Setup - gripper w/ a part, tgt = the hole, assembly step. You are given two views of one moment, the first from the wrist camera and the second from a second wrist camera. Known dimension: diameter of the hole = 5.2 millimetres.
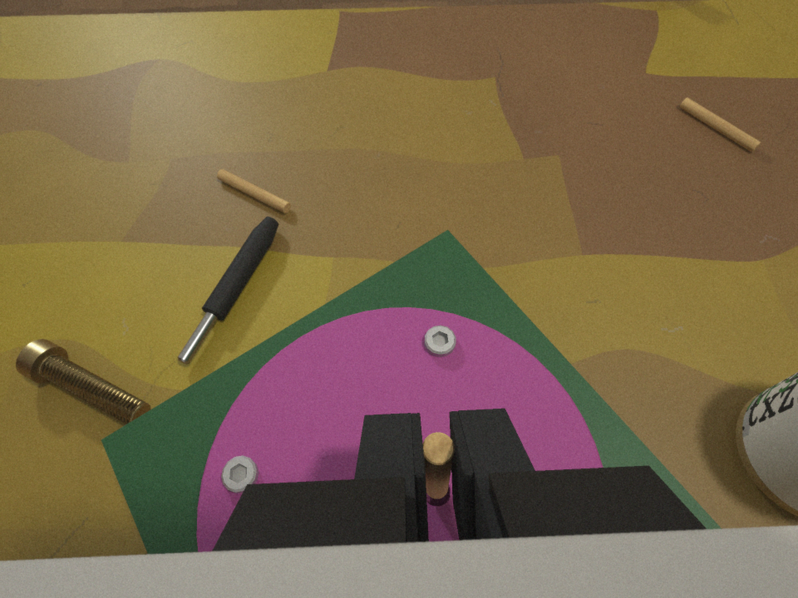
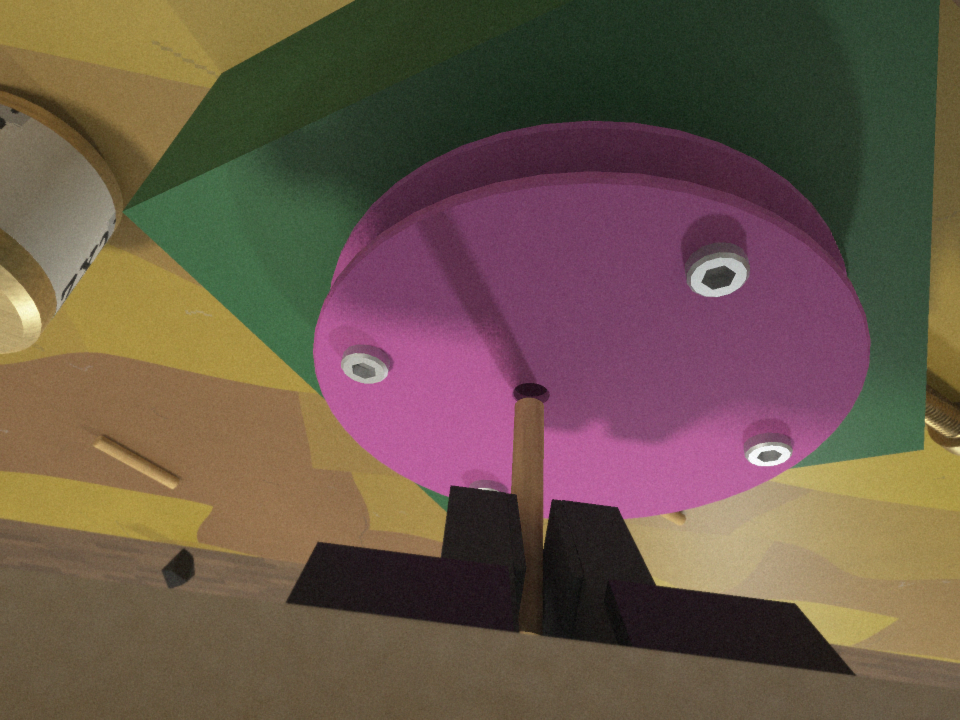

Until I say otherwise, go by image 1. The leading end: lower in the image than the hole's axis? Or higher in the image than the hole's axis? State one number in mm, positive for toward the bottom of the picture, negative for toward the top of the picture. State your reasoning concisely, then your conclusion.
Leading end at (436, 486), hole at (436, 491)
Gap along the axis ≈ 1.6 mm
Pushed straight in, it lands at (436, 488)
Its miss has a component of 3.4 px toward the top of the picture
Scale that way ≈ 5.59 px/mm
Offset = 3.4 / 5.59 = 0.6 mm
Answer: -0.6
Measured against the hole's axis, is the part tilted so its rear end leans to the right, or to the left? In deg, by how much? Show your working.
Leading end at (436, 486)
30 mm back along its center line: (438, 452)
If it were straight, that would be at (442, 452)
The difference has a component of 4.2 px to the left
At about 7.36 px/mm, that's 4.2 / 7.36 = 0.6 mm
Its rear end leans asin(0.6 / 30) = 1° that way, so its leading end points to the right
Answer: 1° left
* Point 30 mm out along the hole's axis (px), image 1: (441, 459)
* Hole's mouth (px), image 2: (530, 394)
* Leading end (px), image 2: (529, 405)
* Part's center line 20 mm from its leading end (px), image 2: (526, 535)
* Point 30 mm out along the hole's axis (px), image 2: (521, 600)
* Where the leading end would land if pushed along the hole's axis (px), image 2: (529, 396)
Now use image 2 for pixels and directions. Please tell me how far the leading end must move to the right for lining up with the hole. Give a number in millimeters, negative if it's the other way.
0.1
